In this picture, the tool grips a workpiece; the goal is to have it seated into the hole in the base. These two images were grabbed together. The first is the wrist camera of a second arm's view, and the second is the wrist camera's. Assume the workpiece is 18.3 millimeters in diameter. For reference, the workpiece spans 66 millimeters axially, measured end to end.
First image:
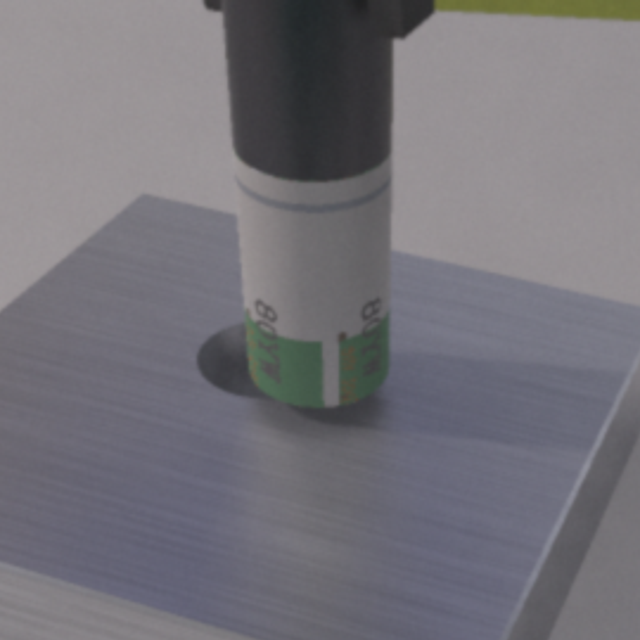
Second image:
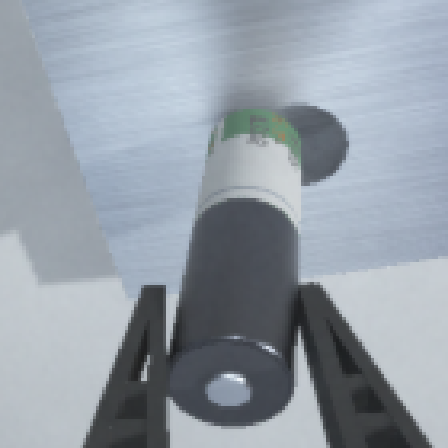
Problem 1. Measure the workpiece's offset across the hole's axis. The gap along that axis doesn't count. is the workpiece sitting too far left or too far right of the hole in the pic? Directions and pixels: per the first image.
too far right
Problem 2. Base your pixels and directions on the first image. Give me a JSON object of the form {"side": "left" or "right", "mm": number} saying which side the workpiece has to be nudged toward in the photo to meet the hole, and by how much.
{"side": "left", "mm": 7}
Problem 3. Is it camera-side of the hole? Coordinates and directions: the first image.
Yes.
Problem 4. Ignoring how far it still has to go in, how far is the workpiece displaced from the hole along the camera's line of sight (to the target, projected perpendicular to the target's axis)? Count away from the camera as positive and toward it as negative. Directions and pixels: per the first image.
-6 mm
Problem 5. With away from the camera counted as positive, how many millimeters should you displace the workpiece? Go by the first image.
6 mm
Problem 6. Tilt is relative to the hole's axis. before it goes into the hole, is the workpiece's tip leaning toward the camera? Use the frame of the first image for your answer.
no
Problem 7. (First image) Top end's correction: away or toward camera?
away
